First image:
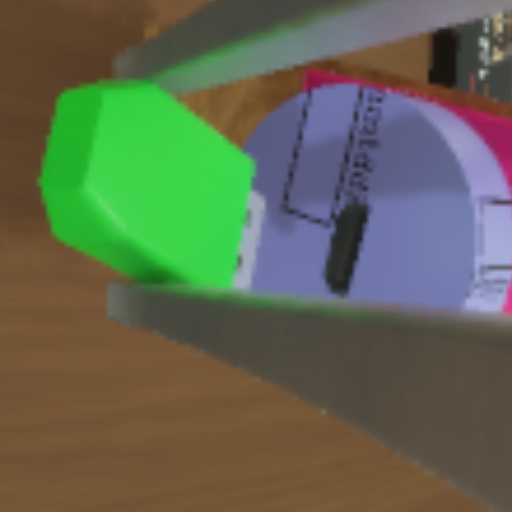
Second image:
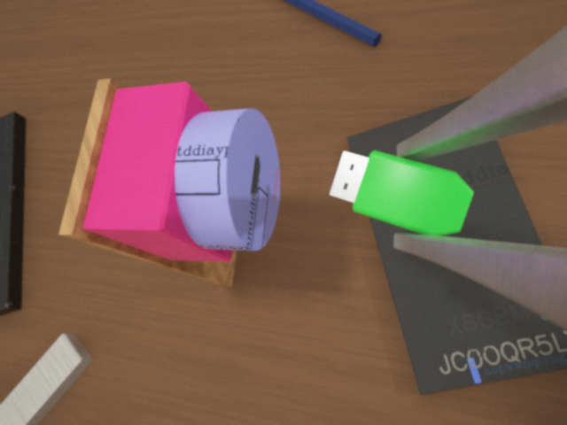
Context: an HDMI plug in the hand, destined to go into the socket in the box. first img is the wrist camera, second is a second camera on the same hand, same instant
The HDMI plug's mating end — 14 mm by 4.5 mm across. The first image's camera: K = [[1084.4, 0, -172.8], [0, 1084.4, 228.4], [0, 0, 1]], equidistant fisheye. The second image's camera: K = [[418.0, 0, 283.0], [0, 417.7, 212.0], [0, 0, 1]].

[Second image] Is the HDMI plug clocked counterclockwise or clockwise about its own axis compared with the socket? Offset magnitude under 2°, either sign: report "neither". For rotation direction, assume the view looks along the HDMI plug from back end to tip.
Counterclockwise
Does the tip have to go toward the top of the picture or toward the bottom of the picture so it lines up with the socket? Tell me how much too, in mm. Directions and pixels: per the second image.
Down, 0.2 mm
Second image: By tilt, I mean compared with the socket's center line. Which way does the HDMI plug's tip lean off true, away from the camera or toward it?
Away
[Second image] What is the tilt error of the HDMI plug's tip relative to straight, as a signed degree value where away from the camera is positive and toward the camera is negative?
+7°
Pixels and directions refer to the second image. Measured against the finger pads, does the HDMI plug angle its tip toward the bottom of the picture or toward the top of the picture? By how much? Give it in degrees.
Up, 16°
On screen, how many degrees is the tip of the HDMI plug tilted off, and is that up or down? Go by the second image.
17°, up
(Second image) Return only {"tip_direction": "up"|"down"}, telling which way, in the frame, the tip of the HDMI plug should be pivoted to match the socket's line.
{"tip_direction": "down"}
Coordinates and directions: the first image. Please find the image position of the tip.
[243, 249]
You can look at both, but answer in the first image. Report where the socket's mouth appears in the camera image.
[345, 247]
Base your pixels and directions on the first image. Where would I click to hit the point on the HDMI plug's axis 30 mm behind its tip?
[119, 169]
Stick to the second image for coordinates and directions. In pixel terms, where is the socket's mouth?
[255, 176]
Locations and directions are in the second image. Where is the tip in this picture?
[338, 173]
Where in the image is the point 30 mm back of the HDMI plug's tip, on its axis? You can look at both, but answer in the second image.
[433, 202]
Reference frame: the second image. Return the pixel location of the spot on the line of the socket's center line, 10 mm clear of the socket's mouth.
[284, 175]
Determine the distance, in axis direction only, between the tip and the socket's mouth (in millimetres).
28.0 mm
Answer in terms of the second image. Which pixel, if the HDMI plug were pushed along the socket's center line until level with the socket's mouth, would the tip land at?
[255, 175]
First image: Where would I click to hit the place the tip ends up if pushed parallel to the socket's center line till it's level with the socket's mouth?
[345, 248]
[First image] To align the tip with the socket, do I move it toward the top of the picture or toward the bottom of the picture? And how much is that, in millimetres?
Up, 0.2 mm
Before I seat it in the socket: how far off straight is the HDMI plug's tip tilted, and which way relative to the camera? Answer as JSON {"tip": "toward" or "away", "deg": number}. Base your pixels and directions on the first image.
{"tip": "away", "deg": 6}
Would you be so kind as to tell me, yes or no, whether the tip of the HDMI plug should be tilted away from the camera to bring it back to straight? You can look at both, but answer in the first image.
No
